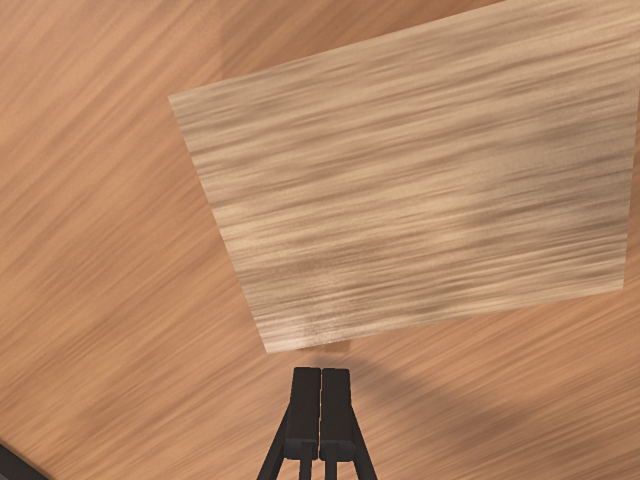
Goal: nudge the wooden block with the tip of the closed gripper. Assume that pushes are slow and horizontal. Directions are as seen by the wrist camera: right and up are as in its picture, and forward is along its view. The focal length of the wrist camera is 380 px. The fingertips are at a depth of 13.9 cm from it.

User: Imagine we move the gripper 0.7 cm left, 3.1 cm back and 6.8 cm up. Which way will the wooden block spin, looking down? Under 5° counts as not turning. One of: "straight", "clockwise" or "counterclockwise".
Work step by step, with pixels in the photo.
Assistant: The push goes from [321, 376] to [298, 176].
In the photo, it goes mostly up.
The center of mass is at [400, 176]. Projected to the push's height, it's at [393, 166].
The push's line passes left of the center of mass.
Pushing up, left of the center of mass, turns it clockwise.
Answer: clockwise

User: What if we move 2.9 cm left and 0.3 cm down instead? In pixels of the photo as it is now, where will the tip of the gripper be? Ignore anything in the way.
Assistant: [243, 384]

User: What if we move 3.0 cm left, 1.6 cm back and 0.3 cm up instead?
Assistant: [229, 384]

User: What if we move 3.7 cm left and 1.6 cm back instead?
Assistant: [208, 394]
